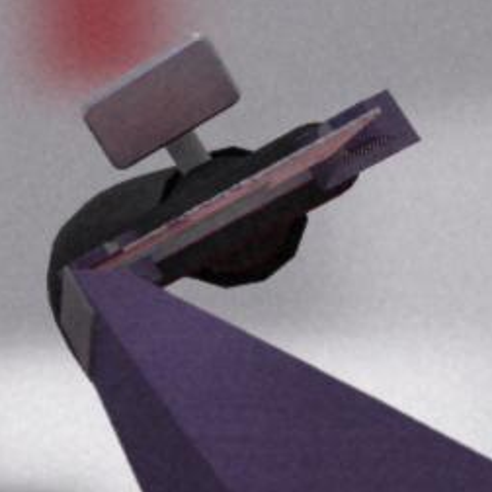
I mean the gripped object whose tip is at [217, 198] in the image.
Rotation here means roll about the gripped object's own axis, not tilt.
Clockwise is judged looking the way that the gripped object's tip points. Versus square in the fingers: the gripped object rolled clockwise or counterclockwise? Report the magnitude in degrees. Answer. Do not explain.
0 degrees
